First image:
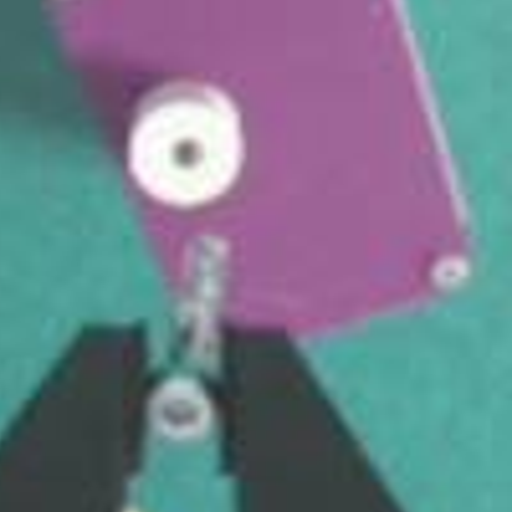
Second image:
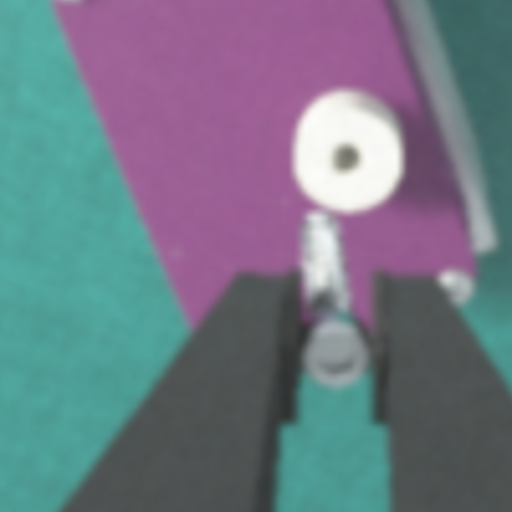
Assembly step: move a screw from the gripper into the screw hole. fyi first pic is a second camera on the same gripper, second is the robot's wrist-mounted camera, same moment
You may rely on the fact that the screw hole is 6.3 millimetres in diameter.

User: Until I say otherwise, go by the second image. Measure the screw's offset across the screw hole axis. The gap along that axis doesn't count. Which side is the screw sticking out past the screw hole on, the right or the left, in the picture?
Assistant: left
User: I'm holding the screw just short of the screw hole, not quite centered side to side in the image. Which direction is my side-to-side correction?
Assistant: Rightward.
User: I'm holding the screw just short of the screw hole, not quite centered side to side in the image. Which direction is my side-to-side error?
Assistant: Leftward.
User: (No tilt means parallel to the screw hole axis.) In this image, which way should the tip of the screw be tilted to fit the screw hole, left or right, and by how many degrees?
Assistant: Right, 6 degrees
